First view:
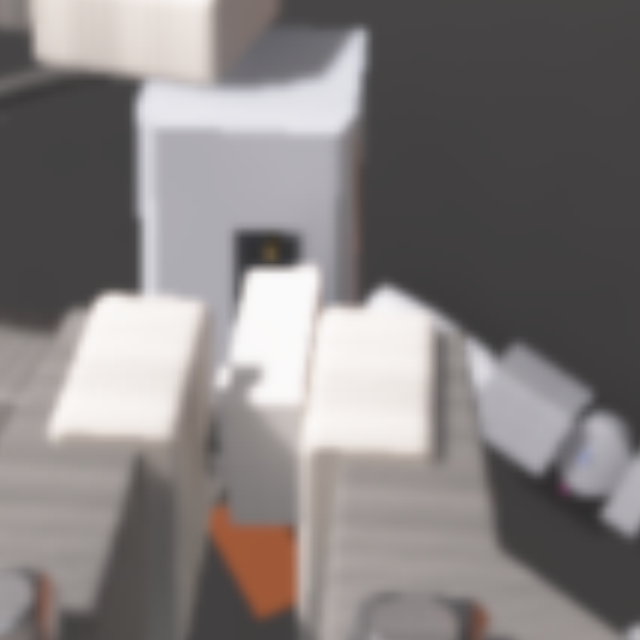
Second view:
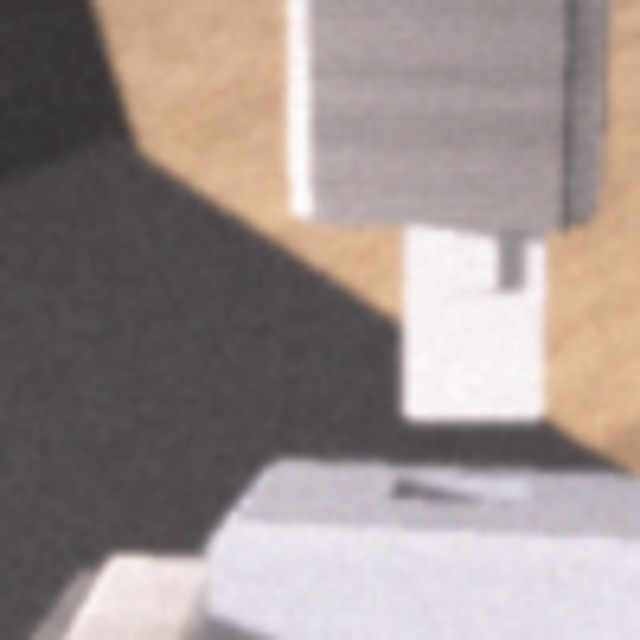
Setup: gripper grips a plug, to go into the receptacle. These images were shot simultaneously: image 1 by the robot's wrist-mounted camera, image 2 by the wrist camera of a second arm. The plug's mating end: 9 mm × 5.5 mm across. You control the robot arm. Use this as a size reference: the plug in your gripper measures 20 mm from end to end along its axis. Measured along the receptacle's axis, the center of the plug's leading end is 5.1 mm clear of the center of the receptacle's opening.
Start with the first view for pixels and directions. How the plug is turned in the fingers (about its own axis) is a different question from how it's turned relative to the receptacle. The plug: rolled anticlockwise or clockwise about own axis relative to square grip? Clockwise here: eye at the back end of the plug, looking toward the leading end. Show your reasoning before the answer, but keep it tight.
Across its leading end, its midline runs from x=256, y=318 to x=323, y=316
Square in the fingers, that would run from x=256, y=315 to x=323, y=319
So it's rolled about 6° anticlockwise
Answer: anticlockwise

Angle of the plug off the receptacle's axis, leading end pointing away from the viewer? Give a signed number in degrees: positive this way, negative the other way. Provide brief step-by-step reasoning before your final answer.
If it were straight, the plug would be seen about 32° from end-on
It's seen about 32° from end-on
Its back end leans 32 - 32 = 0°
Answer: 0

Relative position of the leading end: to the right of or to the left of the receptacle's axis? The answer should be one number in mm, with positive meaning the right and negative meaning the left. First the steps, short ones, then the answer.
Leading end at x=289, y=317, receptacle at x=268, y=279
Gap along the axis ≈ 5.1 mm
Pushed straight in, it lands at x=294, y=285
Its miss has a component of 27.4 px to the right
Scale that way ≈ 11.92 px/mm
Offset = 27.4 / 11.92 = 2.3 mm
Answer: +2.3

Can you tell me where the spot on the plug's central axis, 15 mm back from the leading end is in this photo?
x=271, y=425

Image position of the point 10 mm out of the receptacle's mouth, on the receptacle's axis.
x=256, y=343

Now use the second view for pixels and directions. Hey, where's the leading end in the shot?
x=472, y=410

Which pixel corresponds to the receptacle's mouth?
x=460, y=490

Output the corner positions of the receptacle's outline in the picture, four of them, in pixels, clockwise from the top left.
x=398, y=476, x=530, y=481, x=524, y=505, x=386, y=499

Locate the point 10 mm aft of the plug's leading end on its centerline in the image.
x=474, y=266

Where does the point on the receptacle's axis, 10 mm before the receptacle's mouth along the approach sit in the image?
x=462, y=346

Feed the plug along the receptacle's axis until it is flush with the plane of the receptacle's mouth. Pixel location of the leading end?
x=470, y=481

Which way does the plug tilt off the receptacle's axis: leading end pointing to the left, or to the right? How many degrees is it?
0 degrees

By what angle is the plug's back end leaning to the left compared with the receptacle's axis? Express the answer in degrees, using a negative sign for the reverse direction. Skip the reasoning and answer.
0
